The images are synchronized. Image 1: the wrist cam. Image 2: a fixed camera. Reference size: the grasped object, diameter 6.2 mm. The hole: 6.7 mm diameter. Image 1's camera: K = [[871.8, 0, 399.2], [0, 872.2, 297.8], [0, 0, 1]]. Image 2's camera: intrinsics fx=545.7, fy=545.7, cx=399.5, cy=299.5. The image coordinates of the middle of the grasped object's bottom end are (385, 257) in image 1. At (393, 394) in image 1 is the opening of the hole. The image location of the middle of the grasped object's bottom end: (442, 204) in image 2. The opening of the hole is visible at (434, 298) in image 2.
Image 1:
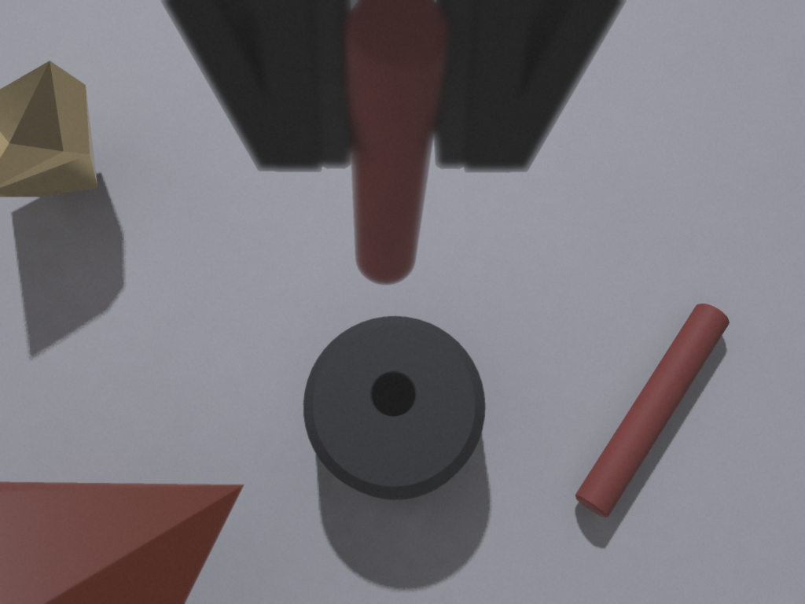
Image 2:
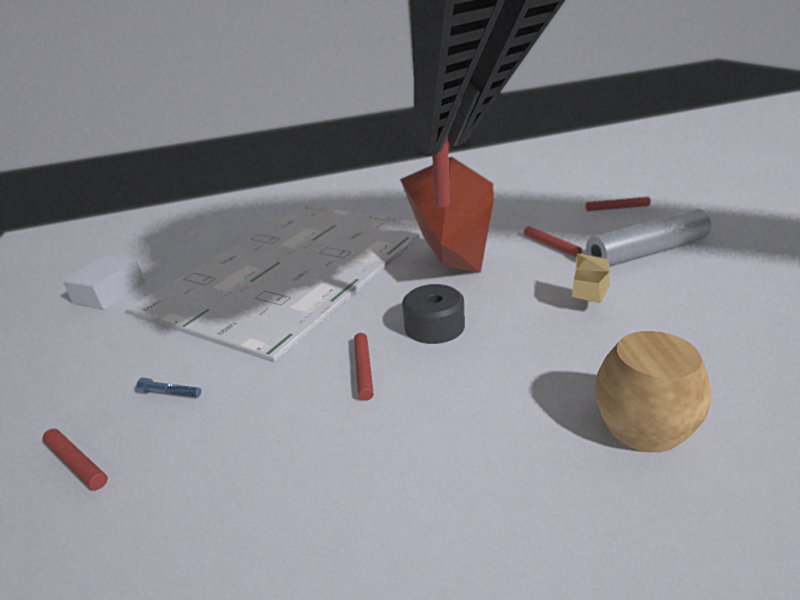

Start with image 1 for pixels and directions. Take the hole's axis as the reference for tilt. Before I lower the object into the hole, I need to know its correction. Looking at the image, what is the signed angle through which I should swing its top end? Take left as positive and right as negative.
2.7°
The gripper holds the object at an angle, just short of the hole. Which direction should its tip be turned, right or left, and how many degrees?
Right, 2.7 degrees
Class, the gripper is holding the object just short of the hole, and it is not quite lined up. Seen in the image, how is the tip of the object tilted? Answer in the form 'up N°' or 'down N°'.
down 3.9°
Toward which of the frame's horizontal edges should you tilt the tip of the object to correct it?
Toward the top edge
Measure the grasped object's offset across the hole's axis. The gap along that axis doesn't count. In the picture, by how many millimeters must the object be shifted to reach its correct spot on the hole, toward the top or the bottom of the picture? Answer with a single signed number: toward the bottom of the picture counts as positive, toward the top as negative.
+8 mm
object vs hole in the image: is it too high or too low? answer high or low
high
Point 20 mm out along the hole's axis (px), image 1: (390, 373)
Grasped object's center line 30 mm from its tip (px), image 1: (393, 106)
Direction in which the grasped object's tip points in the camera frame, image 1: [-0.03, 0.31, 0.95]
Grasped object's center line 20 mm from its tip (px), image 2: (440, 155)
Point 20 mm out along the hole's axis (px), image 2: (432, 258)
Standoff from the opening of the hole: 47 mm
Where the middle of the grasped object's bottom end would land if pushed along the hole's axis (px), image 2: (447, 304)
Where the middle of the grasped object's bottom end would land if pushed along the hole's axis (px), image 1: (394, 344)
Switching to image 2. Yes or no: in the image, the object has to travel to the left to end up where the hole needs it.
Yes
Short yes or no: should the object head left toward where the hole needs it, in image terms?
Yes
